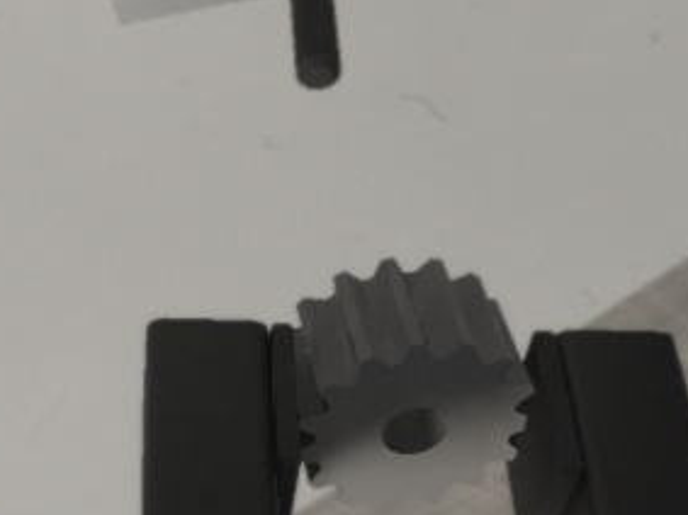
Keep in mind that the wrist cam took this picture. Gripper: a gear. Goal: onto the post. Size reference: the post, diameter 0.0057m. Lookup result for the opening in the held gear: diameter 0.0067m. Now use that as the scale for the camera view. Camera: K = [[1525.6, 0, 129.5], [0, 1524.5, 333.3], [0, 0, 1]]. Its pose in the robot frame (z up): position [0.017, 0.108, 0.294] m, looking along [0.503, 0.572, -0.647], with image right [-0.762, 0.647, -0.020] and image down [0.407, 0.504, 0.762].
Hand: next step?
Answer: Swing the gear's tail end 8° to the left and 5° away from the viewer, pivoting on its leading end. Move the gear 4 mm to the left and 3 mm toward the viewer. Then slide it straight on.
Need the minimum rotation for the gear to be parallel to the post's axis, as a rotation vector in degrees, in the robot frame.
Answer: [0, 9, 0]
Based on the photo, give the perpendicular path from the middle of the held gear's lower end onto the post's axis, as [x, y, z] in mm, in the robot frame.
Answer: [2.4, -4.8, 0.0]
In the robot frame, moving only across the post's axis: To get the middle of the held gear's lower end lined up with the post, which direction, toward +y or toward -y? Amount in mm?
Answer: 5 mm -y
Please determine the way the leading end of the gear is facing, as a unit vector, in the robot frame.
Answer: [0.16, 0.00, -0.99]
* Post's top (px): [319, 78]
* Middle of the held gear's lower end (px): [386, 345]
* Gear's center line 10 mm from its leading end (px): [409, 413]
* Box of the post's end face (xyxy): [305, 67, 333, 88]
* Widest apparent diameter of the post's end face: 29 px
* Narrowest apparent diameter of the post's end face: 22 px
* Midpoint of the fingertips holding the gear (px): [400, 376]
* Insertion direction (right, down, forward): [0.02, -0.76, 0.65]
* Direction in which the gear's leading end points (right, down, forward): [-0.10, -0.68, 0.72]
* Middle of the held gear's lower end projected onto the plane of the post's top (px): [357, 92]
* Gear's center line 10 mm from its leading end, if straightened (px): [395, 421]
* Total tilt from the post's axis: 9°
